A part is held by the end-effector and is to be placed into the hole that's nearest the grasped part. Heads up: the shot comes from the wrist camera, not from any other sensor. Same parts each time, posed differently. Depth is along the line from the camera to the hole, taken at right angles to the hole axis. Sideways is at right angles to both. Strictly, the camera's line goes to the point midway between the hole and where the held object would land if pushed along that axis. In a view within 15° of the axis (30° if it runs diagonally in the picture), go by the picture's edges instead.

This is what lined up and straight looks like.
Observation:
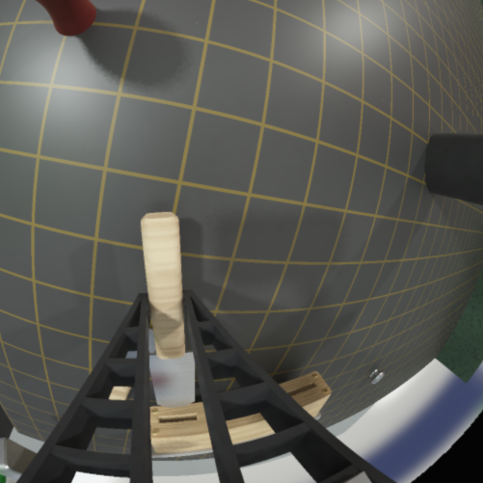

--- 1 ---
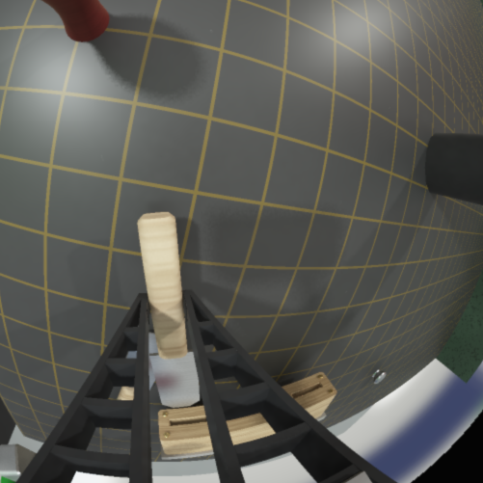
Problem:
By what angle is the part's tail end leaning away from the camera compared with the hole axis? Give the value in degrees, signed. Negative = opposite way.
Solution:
0
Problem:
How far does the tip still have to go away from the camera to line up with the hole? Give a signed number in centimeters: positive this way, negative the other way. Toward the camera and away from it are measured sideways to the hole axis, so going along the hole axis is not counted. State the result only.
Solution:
0.0
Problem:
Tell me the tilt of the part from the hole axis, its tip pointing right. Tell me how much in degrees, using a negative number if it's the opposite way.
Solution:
2

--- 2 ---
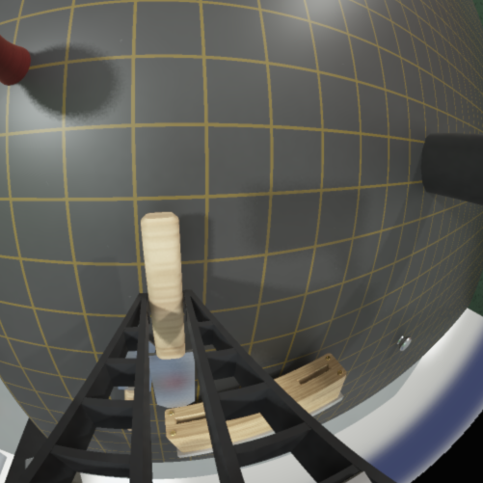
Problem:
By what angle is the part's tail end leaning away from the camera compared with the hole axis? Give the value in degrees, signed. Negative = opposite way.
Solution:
-5
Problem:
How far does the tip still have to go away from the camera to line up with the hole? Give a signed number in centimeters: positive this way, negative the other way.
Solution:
0.1
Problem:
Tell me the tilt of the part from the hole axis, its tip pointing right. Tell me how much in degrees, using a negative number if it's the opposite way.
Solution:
-11

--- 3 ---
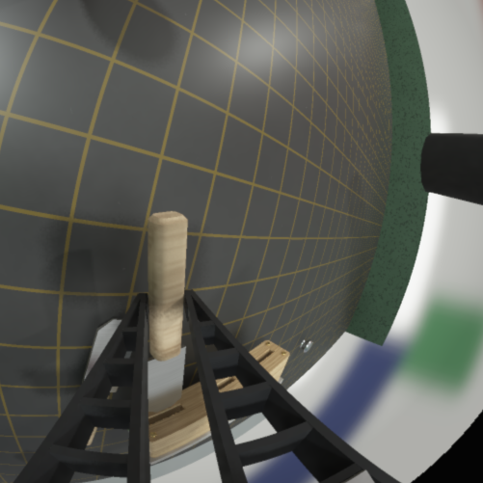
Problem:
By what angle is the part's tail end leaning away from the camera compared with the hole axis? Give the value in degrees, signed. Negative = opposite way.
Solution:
0
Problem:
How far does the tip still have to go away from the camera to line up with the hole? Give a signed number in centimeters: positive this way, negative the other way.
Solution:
-0.1
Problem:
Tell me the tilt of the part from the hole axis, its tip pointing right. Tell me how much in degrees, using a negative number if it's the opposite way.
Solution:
0

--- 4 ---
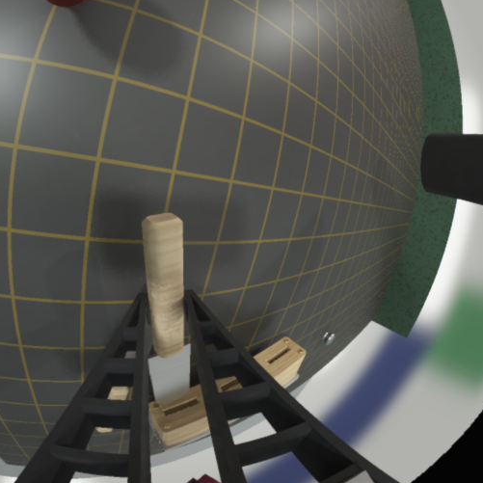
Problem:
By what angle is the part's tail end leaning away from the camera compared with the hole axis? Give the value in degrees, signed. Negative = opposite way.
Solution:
0
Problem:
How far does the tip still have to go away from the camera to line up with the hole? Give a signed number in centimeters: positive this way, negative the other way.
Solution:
0.2
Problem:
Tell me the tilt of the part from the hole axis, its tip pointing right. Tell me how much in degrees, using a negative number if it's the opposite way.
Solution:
0

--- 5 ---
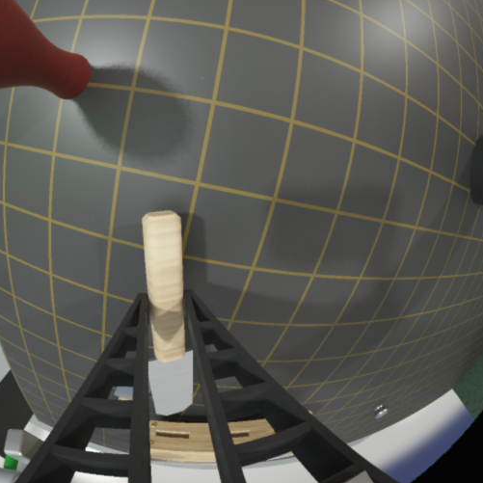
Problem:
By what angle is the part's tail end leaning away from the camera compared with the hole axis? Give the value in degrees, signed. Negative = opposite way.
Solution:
5
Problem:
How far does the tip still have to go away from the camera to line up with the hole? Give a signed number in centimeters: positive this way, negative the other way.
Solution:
0.4
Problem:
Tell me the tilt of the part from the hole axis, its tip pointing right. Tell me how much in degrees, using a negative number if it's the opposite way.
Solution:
-1
